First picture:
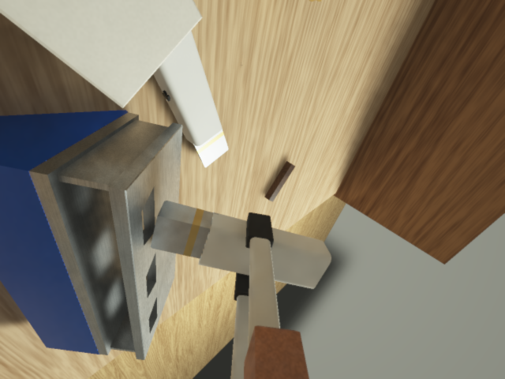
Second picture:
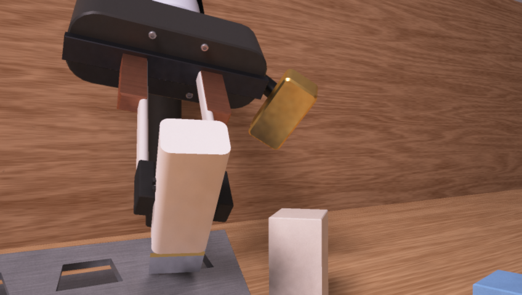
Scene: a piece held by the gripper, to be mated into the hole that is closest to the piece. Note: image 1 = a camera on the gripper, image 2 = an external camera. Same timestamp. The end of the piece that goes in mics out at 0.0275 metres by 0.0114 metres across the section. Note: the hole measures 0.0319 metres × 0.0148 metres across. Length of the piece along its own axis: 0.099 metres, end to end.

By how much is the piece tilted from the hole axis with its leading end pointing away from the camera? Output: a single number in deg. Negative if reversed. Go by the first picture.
-8
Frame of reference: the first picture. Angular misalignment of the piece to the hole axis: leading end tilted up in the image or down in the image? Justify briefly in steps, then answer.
Leading end at (156, 226)
50 mm back along its center line: (244, 246)
If it were straight, that would be at (246, 242)
The difference has a component of 4.6 px down in the image
At about 1.79 px/mm, that's 4.6 / 1.79 = 2.6 mm
Its rear end leans asin(2.6 / 50) = 3° that way, so its leading end points up in the image
Final answer: up
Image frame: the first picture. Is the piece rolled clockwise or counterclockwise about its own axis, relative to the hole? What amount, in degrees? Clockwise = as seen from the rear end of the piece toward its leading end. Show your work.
Across its leading end, its midline runs from (152, 244) to (161, 206)
Matched to the hole, that would run from (154, 241) to (159, 209)
So it's rolled about 11° clockwise
Final answer: clockwise, 11°
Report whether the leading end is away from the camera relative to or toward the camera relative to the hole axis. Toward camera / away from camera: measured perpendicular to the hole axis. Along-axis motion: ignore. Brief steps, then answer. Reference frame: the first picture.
The first picture: leading end at (156, 226), hole at (149, 219)
The second picture: leading end at (174, 263), hole at (184, 260)
Let g be the gap along the axis, d the offset away from the first picture's camera, and s the offset downward in the first picture
s ≈ 2.6 mm
In the first picture it looks 4.6 mm out along the axis: 0.96 g + 0.29 d = 4.6
In the second picture it looks -3.6 mm out along the axis: 0.6 g - 0.77 d + 0.21 s = -3.6
Solving: g = 2.6 mm, d = 7.4 mm
Final answer: away
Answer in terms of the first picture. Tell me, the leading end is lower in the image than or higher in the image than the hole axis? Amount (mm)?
lower, 2.6 mm
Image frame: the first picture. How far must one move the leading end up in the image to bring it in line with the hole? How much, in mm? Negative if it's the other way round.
2.6
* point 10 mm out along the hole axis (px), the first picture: (168, 223)
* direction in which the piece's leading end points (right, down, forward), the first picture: [-0.94, -0.28, -0.21]
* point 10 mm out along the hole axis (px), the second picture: (188, 249)
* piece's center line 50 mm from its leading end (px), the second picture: (183, 209)
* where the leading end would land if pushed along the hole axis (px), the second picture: (173, 266)
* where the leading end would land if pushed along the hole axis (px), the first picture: (151, 225)
